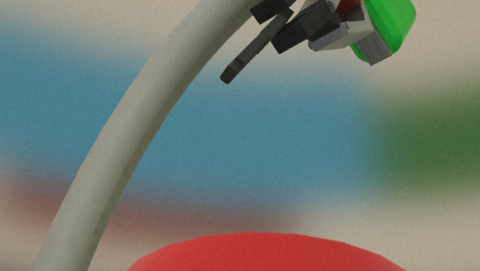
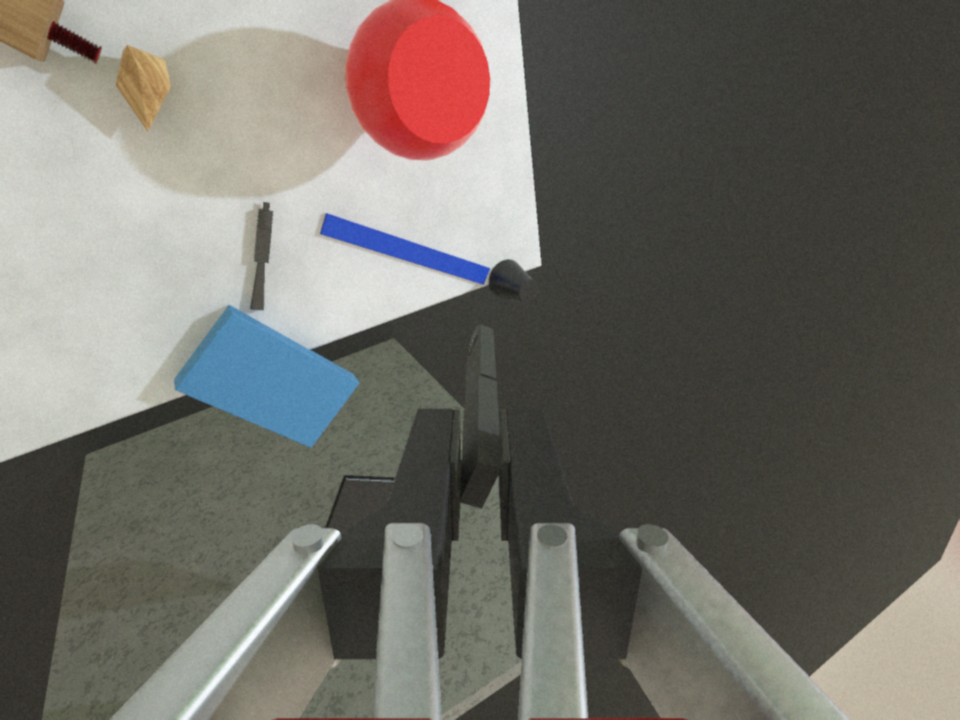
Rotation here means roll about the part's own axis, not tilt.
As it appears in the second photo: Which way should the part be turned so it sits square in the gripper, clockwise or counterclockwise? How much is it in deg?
counterclockwise, 20.7°
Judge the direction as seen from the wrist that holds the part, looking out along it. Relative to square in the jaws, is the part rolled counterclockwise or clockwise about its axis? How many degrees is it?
clockwise, 20.7°
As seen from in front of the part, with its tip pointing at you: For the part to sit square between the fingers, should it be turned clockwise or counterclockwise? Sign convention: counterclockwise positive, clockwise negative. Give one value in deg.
-20.7
